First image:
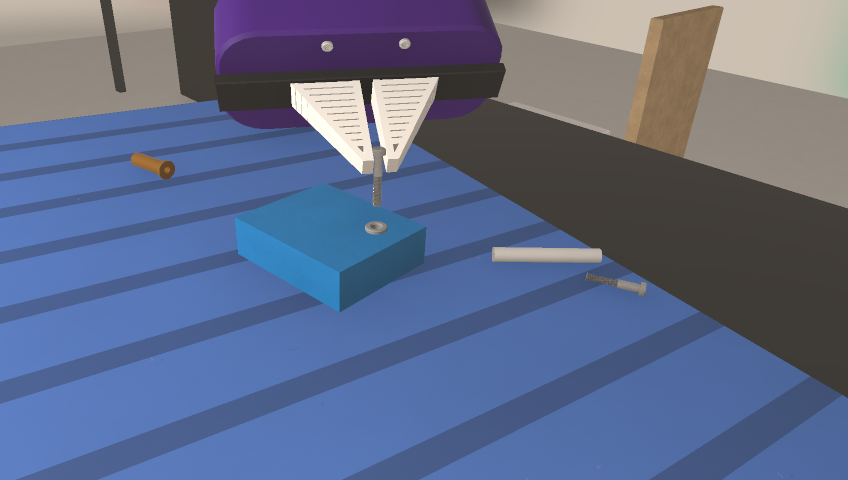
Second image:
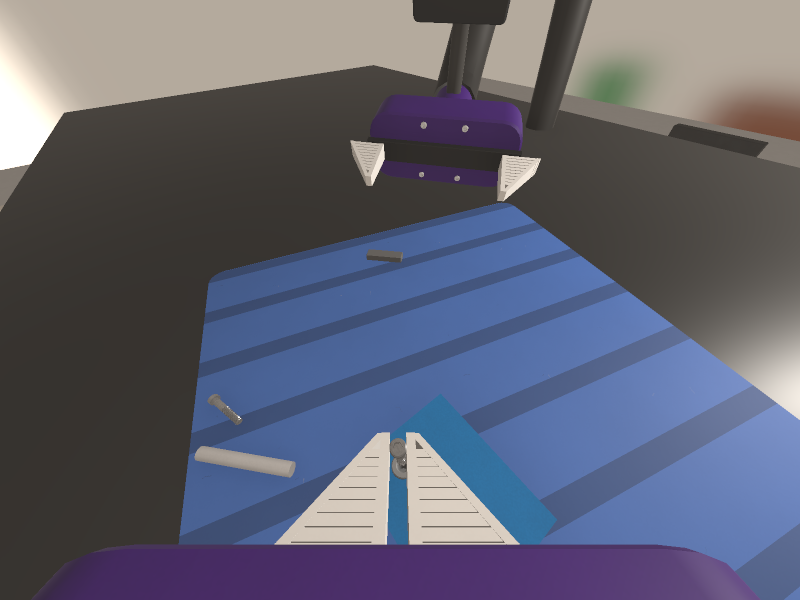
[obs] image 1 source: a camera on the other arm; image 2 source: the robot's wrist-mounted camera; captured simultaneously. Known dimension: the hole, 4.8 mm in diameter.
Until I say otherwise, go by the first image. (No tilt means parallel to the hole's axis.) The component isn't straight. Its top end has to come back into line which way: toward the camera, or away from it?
toward
